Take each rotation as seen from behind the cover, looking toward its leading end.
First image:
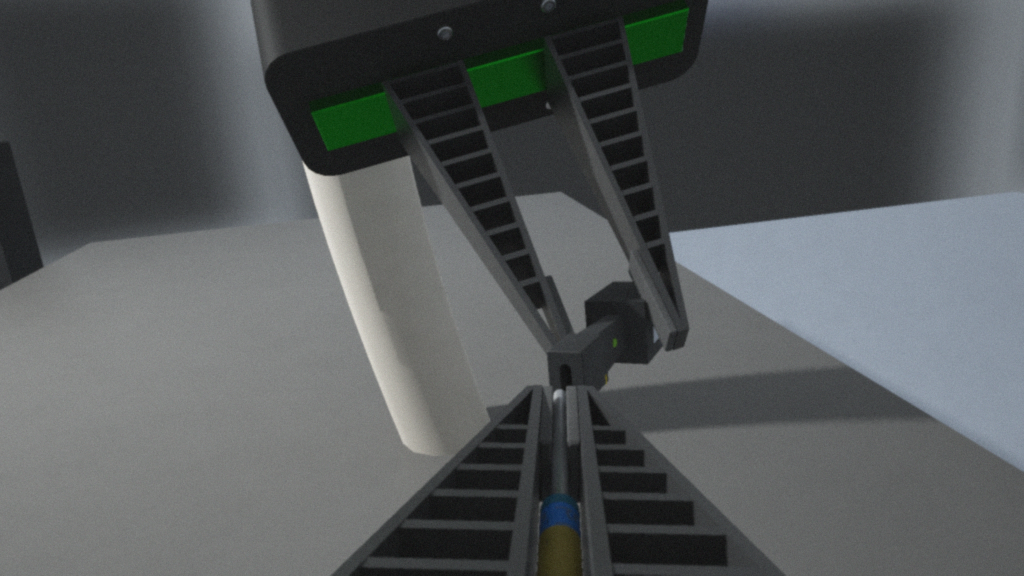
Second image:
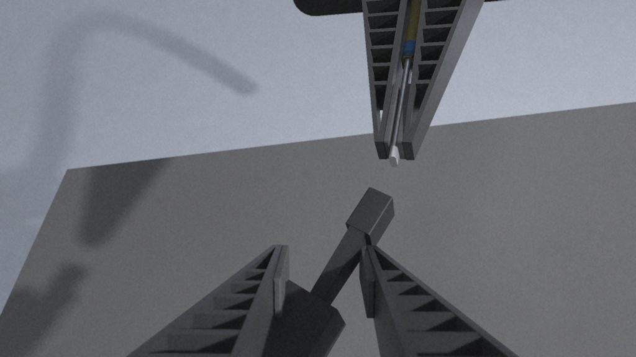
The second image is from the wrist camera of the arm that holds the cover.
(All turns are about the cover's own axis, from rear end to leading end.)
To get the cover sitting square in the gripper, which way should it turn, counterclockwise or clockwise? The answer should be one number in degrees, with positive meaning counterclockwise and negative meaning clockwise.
-12.3
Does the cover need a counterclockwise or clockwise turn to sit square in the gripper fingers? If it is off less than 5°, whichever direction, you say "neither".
clockwise
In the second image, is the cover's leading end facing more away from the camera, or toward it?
away
